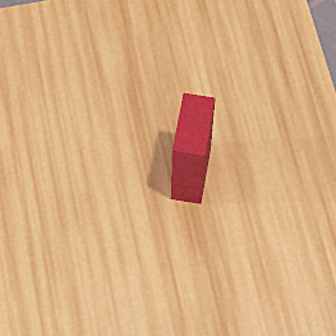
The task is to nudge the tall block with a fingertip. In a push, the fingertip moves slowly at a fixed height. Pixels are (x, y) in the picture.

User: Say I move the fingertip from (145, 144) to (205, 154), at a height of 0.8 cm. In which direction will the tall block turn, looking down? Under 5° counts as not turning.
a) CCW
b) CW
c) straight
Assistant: b

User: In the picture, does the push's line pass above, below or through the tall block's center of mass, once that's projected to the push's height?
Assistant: Above it

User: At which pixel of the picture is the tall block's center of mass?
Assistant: (192, 149)
